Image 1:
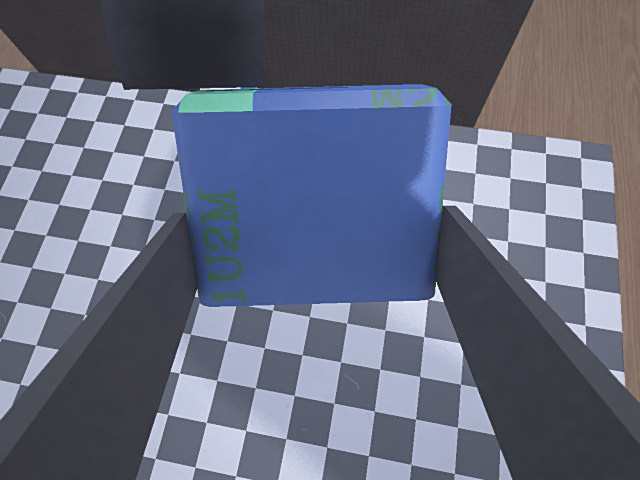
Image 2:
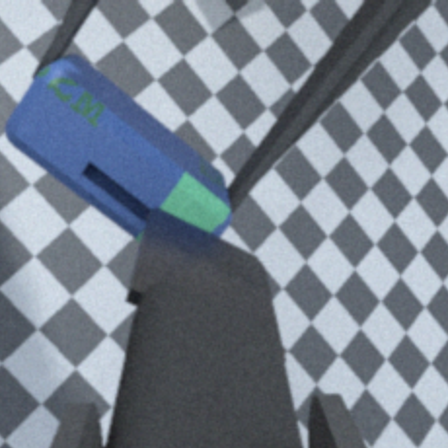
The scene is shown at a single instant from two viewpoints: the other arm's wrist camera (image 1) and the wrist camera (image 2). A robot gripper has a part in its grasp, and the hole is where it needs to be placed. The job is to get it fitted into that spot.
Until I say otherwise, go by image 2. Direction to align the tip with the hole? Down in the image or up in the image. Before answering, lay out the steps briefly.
Tip at (206, 233), hole at (138, 208)
Gap along the axis ≈ 0.7 mm
Pushed straight in, it lands at (206, 232)
Its miss has a component of 24.7 px down in the image
Scale that way ≈ 5.2 px/mm
Offset = 24.7 / 5.2 = 4.8 mm
=> up
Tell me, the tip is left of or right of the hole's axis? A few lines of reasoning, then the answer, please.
Tip at (206, 233), hole at (138, 208)
Gap along the axis ≈ 0.7 mm
Pushed straight in, it lands at (206, 232)
Its miss has a component of 67.2 px right
Scale that way ≈ 5.15 px/mm
Offset = 67.2 / 5.15 = 13.0 mm
=> right
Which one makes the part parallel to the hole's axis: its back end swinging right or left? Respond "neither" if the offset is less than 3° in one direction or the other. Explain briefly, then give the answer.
Tip at (206, 233)
50 mm back along its center line: (206, 317)
If it were straight, that would be at (212, 321)
The difference has a component of 5.1 px left
At about 6.91 px/mm, that's 5.1 / 6.91 = 0.7 mm
Its back end leans asin(0.7 / 50) = 1° that way, so its tip points right
=> neither
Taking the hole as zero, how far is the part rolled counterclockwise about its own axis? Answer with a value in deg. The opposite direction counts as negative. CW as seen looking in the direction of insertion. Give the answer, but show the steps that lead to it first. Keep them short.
Across its tip, its midline runs from (155, 209) to (255, 257)
Matched to the hole, that would run from (161, 198) to (248, 267)
So it's rolled about 12° counterclockwise
=> 12
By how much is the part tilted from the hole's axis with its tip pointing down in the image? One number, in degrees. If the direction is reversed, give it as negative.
1
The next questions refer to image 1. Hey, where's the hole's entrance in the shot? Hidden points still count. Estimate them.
(277, 89)
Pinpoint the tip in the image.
(194, 88)
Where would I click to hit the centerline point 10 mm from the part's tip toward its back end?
(187, 20)
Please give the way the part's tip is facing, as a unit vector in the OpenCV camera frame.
[0.00, 0.93, 0.38]
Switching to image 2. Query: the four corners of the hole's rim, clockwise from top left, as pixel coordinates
(89, 160), (193, 242), (184, 253), (80, 173)
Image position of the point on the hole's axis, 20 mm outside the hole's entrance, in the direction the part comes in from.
(132, 234)
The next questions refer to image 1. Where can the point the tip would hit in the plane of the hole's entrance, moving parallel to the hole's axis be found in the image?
(195, 92)
